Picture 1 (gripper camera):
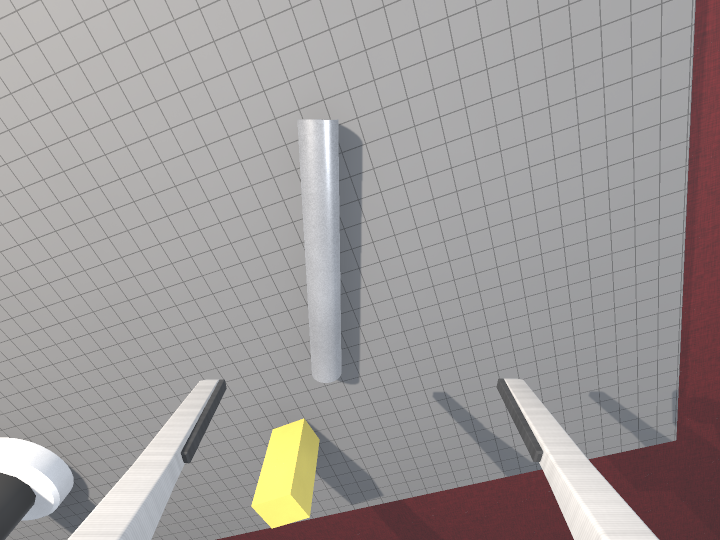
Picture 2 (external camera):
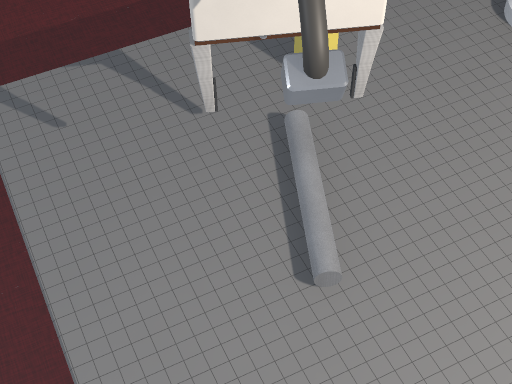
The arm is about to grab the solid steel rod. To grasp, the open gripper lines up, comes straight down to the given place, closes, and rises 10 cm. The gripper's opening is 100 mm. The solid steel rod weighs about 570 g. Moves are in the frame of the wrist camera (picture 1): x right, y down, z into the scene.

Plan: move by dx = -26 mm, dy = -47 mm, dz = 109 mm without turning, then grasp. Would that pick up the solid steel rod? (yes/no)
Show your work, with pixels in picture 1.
Open fingertips: [250, 262] and [396, 262]
Their height above the table: 5 mm
Way in: clear.
The fingers overlap it by 18 mm from their tips.
Width at the pads: 22 mm
Once gripped, the pads press on it head-on.
Weight: about 570 g
Center of mass: [323, 266], 1 mm horizontally from the middle of where it's gripped
The pads can hold that.
Answer: yes
